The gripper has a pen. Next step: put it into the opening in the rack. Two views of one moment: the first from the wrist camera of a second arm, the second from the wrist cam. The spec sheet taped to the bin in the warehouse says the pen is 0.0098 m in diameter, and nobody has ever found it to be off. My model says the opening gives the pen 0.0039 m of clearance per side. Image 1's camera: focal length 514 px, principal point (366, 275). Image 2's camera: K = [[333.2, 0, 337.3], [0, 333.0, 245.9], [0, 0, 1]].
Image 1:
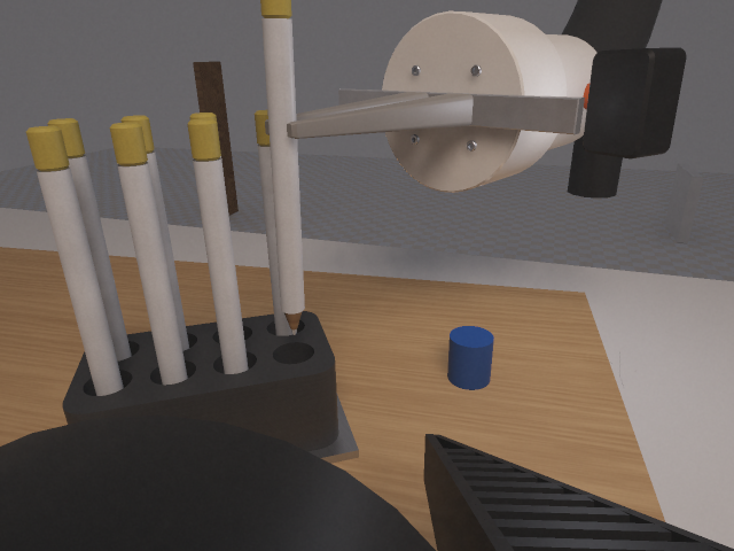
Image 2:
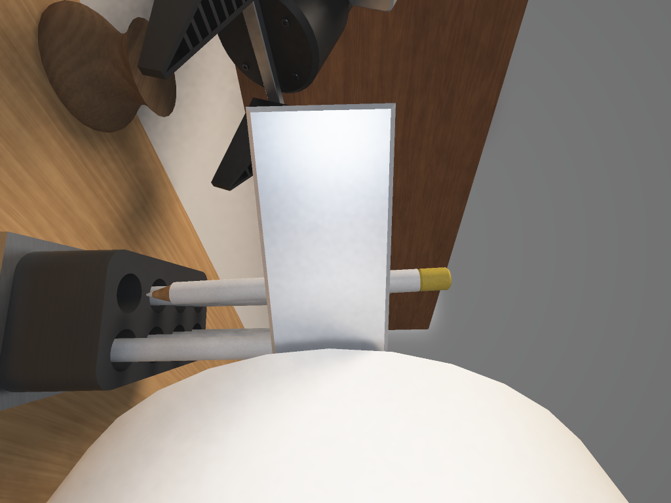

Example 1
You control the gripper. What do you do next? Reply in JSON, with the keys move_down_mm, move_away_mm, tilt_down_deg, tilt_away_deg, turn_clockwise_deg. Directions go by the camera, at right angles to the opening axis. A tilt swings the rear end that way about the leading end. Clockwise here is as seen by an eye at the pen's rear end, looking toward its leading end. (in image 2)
{"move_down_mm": -0.9, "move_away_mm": 1.1, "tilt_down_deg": 2, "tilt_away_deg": 1, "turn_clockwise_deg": 0}
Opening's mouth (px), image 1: (293, 352)
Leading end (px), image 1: (294, 334)
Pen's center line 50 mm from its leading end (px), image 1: (288, 221)
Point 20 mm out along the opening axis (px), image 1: (289, 310)
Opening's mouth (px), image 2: (129, 293)
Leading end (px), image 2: (146, 294)
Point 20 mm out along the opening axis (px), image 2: (174, 292)
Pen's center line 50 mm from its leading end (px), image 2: (259, 288)
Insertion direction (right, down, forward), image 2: [-1.00, 0.02, 0.01]
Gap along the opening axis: 8.3 mm
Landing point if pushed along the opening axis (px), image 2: (128, 295)
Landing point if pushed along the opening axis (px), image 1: (295, 351)
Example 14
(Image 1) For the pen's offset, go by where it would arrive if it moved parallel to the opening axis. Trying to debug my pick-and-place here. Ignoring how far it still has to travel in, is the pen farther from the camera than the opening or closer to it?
Farther
